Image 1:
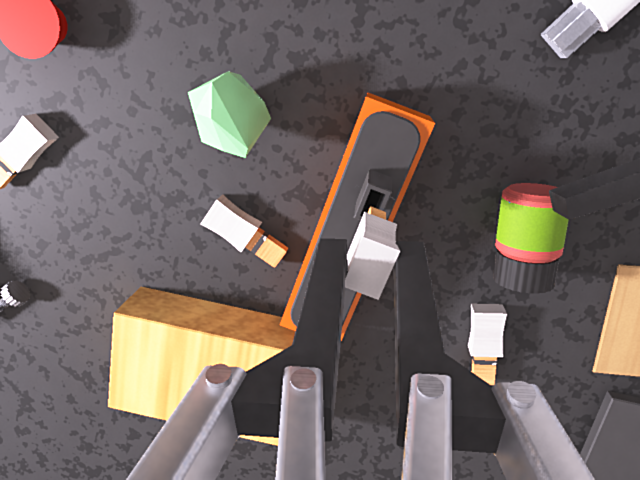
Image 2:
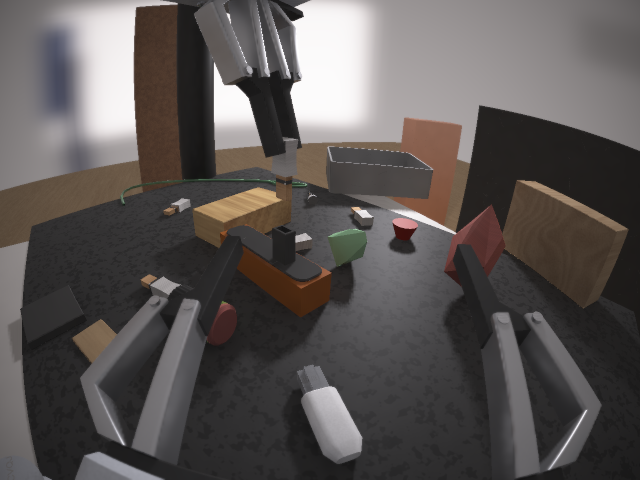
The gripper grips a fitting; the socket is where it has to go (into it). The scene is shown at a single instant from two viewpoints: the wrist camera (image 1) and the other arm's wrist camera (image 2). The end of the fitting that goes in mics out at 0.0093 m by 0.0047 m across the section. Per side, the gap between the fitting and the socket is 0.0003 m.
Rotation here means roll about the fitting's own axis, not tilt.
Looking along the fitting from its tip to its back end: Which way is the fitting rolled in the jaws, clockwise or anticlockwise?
anticlockwise
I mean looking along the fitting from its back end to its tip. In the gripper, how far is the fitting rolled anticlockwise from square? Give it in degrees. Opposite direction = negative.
-20
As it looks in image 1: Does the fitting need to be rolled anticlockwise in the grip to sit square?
yes
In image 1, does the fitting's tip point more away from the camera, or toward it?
away
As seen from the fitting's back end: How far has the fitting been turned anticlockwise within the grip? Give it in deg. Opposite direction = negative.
-20
